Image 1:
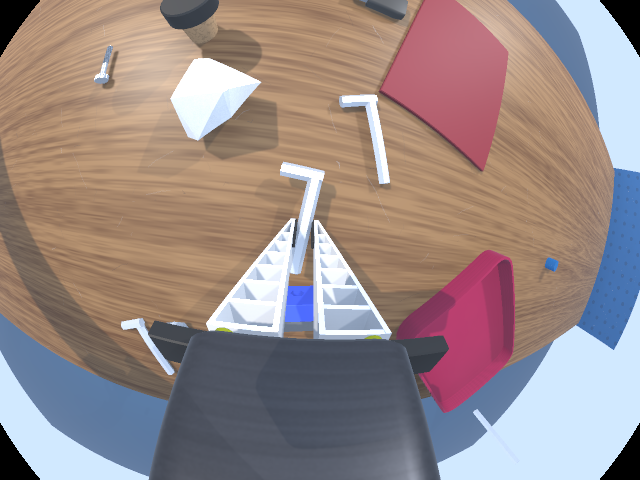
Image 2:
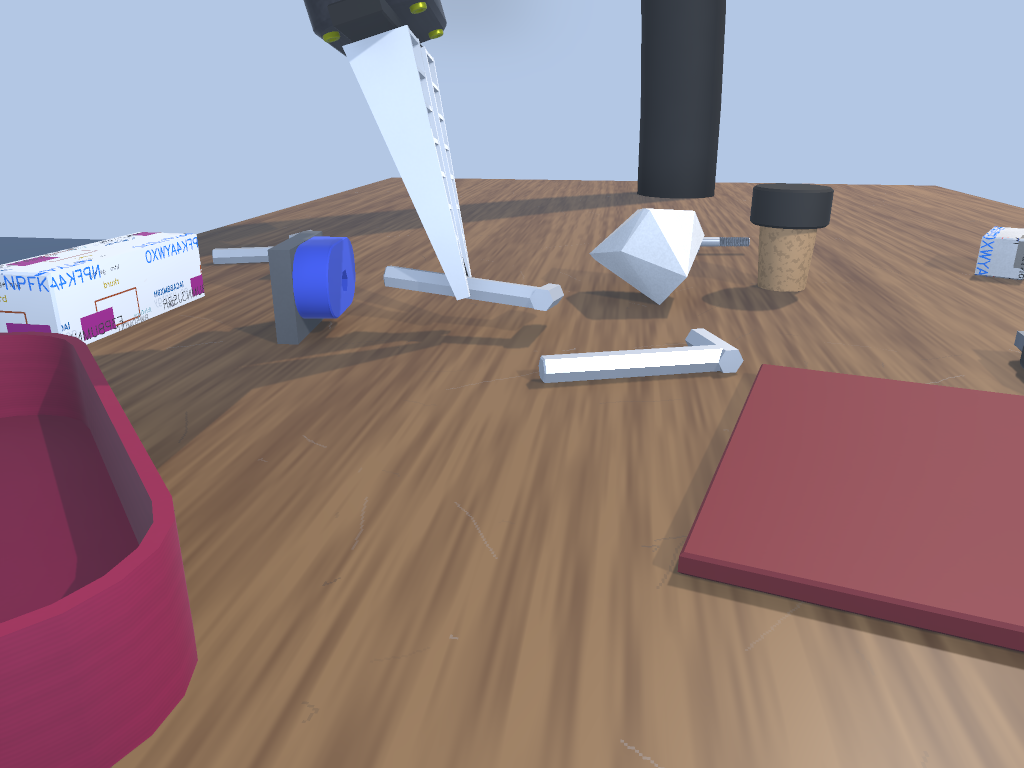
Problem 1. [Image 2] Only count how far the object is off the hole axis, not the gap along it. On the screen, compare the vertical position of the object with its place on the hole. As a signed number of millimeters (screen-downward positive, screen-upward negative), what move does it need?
+2.1 mm
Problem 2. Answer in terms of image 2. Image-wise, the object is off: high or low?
High
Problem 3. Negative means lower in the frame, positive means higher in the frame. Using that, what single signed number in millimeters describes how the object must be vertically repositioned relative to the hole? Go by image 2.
-2.1 mm
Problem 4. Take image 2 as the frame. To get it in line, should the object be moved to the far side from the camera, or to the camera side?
To the camera side, 2.0 mm.
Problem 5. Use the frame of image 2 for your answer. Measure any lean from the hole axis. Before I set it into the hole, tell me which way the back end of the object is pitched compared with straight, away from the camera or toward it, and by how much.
Toward the camera by 10°
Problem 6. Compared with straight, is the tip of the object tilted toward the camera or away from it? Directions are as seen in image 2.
The tip is tilted 10° away from the camera.
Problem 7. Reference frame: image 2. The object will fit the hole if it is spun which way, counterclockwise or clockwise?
counterclockwise
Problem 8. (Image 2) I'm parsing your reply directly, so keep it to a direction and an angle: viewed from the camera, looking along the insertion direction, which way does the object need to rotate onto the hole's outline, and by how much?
counterclockwise 7°
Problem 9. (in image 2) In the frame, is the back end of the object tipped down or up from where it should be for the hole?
down
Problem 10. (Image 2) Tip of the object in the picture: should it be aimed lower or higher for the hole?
lower
